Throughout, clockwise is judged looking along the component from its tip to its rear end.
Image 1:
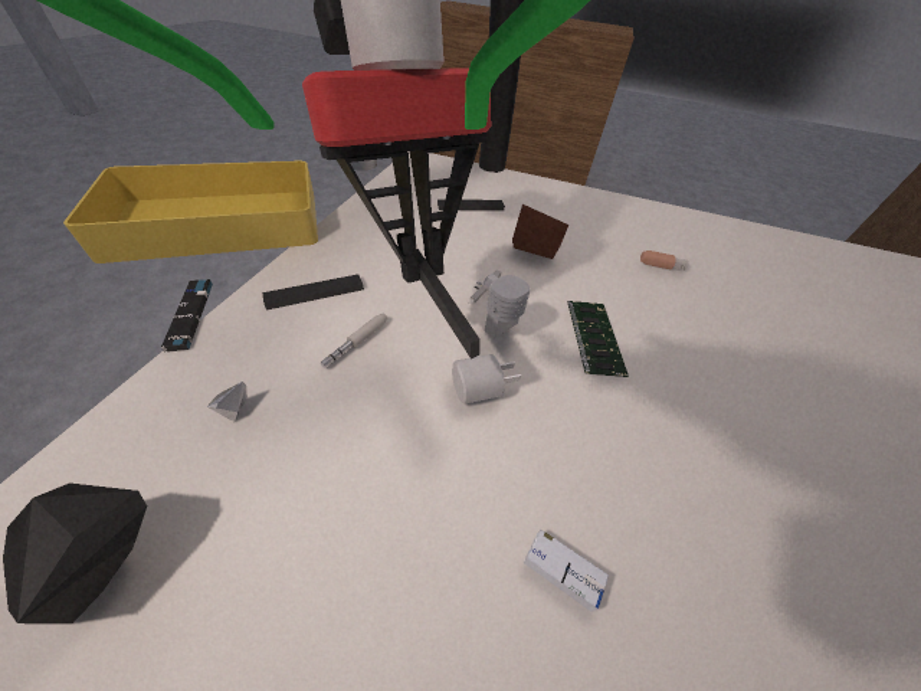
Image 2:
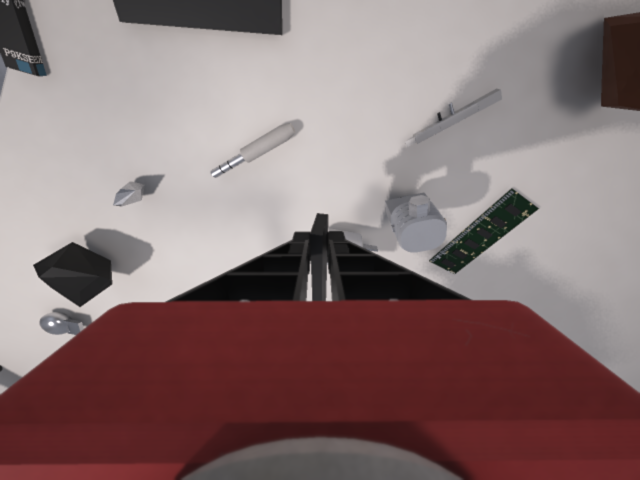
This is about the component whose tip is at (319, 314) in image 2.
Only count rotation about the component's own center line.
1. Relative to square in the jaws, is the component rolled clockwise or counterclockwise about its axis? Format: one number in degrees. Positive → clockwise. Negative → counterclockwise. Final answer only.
-11

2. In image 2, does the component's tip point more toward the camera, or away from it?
away
